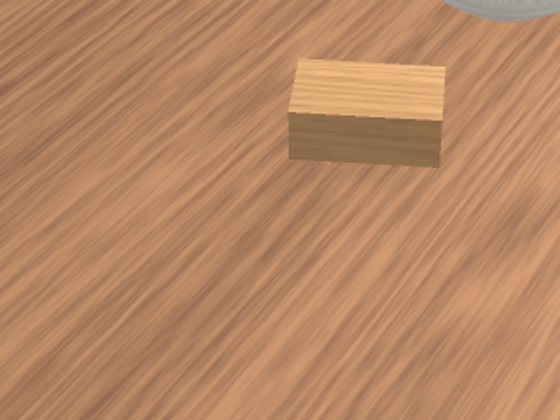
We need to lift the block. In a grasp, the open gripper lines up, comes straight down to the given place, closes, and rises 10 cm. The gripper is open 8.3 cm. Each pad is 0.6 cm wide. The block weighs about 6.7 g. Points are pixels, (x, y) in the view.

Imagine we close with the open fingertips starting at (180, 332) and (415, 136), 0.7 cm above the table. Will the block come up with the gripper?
No
